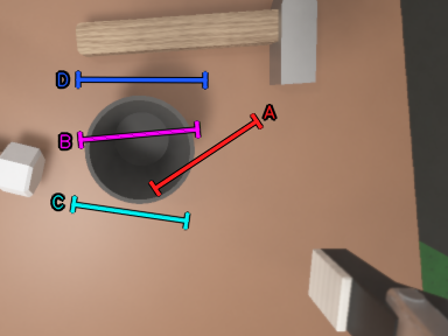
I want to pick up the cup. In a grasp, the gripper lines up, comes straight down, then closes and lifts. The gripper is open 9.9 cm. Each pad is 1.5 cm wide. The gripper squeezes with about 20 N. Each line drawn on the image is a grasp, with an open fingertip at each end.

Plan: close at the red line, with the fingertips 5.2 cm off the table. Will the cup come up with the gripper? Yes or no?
No
